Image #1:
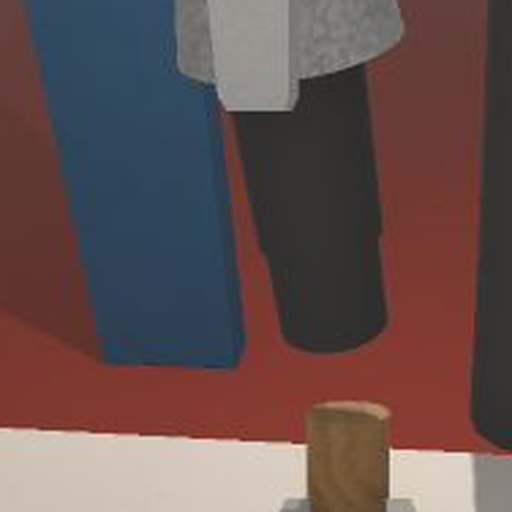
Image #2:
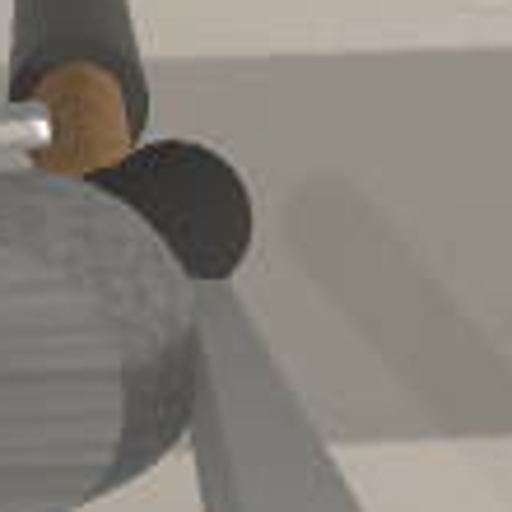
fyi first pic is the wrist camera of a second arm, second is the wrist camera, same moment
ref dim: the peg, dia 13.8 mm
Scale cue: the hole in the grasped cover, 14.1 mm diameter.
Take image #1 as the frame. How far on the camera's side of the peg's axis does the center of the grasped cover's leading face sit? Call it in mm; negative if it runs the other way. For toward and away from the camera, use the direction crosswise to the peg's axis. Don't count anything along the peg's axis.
-10.9
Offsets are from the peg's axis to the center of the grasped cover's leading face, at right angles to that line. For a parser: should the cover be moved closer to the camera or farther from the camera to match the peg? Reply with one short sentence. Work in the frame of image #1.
It should be moved closer to the camera.
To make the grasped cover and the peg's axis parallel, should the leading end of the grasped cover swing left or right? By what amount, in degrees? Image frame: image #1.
left, 8 degrees
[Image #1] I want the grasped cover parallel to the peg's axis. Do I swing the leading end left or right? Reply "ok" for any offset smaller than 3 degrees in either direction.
left
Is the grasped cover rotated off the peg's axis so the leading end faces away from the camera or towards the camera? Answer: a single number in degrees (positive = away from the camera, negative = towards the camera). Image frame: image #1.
20
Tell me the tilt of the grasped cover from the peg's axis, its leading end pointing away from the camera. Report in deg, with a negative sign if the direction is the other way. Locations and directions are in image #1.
20
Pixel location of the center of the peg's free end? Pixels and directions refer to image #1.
x=347, y=412
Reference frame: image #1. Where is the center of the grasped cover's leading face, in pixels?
x=334, y=325
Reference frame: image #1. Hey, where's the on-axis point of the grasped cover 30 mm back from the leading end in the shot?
x=306, y=151
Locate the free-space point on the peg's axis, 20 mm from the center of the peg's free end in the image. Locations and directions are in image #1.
x=347, y=288
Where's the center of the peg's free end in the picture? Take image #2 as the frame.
x=86, y=219
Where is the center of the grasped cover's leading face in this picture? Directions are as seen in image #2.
x=176, y=216
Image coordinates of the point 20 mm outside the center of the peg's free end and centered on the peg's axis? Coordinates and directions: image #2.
x=90, y=276
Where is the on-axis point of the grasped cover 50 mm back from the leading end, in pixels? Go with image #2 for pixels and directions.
x=19, y=353
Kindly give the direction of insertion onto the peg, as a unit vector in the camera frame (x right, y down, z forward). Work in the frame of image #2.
[0.01, -0.36, 0.93]
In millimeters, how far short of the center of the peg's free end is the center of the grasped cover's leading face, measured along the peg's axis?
12.2 mm
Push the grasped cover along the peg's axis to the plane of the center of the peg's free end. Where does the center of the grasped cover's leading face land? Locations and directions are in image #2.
x=169, y=184
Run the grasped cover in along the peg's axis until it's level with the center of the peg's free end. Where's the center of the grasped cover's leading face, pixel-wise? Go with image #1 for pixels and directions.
x=334, y=395
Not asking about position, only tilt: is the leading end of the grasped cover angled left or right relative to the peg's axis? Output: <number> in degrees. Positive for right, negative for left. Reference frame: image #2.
20
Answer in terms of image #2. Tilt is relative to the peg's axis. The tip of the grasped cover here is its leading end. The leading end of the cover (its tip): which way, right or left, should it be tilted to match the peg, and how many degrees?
Left, 20°
